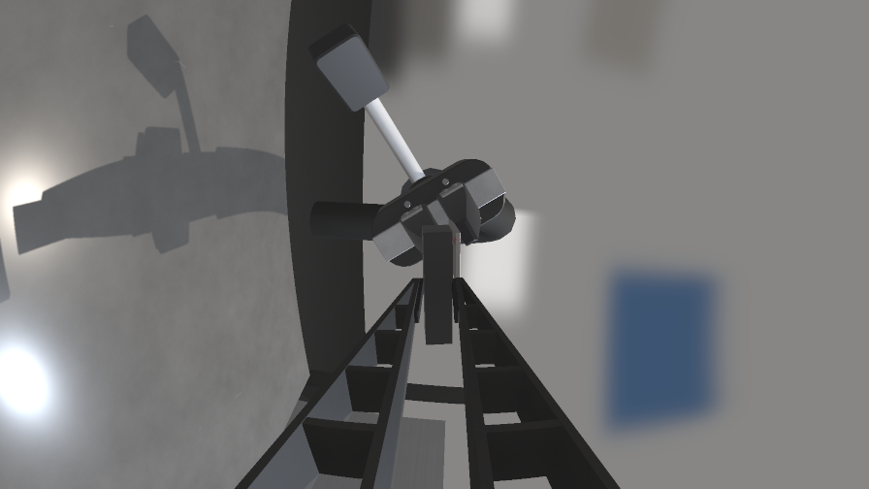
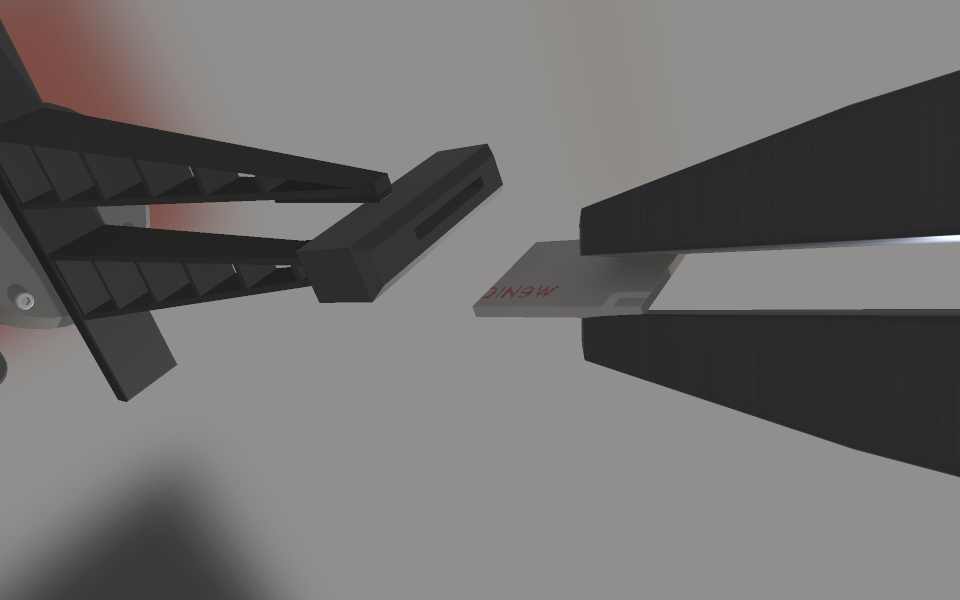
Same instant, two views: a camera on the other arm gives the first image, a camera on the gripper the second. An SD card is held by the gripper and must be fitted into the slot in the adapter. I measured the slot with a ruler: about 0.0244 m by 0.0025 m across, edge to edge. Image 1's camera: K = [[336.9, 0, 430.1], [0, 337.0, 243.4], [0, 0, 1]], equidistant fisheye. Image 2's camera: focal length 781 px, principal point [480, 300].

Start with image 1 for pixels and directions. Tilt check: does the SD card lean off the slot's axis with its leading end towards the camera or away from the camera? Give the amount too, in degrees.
1° away

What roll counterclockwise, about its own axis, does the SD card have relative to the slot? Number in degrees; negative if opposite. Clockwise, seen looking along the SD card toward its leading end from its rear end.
0

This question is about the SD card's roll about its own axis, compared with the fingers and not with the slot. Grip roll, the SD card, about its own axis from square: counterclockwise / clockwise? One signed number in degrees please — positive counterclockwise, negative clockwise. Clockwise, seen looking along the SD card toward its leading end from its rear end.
30

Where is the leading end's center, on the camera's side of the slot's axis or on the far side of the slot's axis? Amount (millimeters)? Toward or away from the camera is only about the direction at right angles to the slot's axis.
4 mm to the camera's side

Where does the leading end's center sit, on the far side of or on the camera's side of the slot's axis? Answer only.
camera's side

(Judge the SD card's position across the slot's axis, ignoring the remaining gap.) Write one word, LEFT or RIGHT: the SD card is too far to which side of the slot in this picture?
RIGHT

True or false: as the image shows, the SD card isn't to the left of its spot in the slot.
True
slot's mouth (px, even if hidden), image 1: [435, 284]
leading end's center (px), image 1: [458, 257]
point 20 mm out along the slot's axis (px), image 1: [432, 269]
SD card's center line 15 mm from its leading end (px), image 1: [454, 249]
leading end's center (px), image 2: [506, 277]
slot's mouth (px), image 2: [451, 206]
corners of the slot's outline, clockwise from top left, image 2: [413, 229], [480, 175], [484, 187], [418, 241]
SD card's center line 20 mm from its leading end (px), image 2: [602, 274]
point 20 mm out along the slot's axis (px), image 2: [537, 197]
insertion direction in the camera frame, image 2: [-0.80, 0.01, 0.60]
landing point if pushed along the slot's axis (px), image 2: [450, 279]
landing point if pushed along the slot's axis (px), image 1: [462, 266]
